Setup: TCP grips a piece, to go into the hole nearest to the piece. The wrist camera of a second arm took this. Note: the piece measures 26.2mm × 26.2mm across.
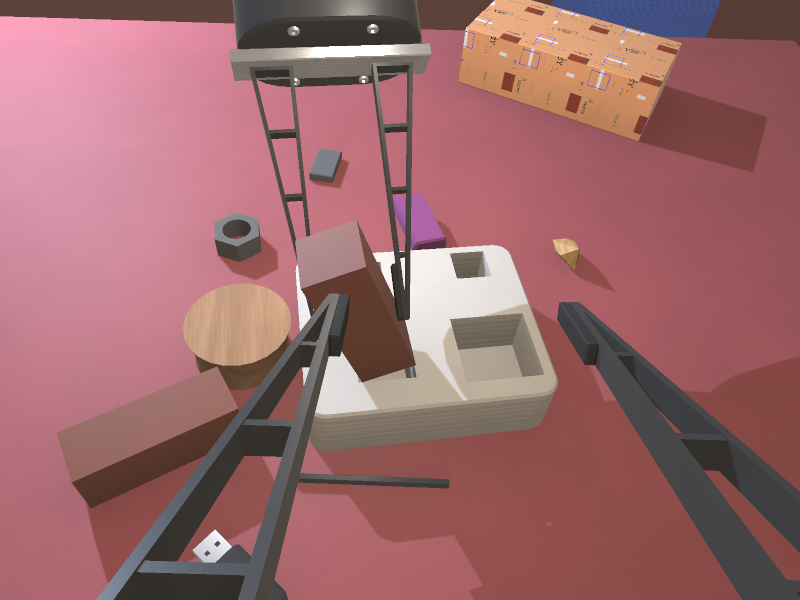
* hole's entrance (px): (383,356)
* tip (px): (384,351)
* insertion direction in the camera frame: [-0.06, 0.65, 0.76]
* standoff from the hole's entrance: 4.7 mm
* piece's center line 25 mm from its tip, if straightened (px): (386,317)
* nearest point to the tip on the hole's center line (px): (384,350)
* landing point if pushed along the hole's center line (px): (383,356)
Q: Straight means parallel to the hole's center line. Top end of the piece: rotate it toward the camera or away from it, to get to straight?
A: Away
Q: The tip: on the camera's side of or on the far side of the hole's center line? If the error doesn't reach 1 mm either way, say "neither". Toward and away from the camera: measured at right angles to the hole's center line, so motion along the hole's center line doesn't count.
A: neither
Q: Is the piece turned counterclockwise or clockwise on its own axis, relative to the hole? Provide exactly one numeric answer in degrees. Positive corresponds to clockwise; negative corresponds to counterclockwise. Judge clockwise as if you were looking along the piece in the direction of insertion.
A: -1.5
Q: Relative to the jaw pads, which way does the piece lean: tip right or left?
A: right
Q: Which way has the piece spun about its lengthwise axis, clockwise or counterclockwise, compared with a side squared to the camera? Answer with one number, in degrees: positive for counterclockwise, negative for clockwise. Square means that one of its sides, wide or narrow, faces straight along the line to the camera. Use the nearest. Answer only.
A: -14.3
